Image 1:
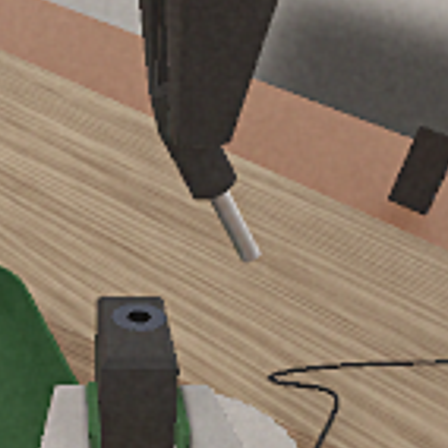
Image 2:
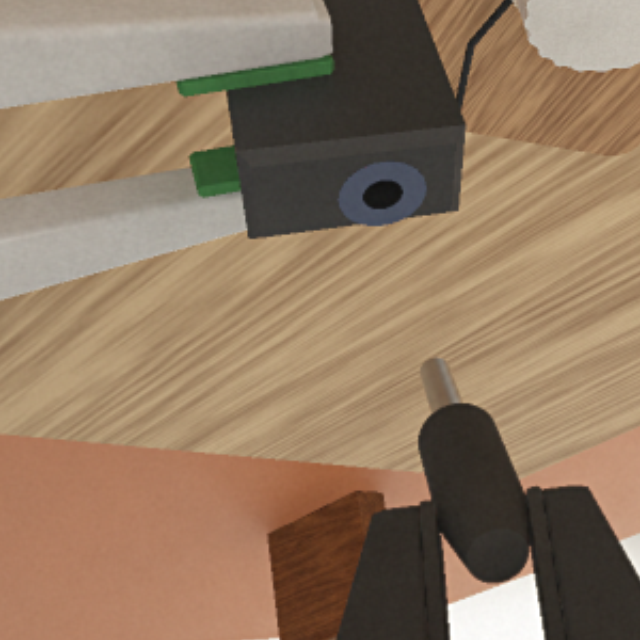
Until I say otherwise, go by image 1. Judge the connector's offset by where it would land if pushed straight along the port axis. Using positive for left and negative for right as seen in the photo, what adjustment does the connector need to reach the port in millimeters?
+21 mm
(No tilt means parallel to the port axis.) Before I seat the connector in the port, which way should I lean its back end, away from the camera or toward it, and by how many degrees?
Away from the camera, by 11 degrees.
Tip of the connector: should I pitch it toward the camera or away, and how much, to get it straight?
Toward, 11°
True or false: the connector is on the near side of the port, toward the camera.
False
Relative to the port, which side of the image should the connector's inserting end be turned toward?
Left
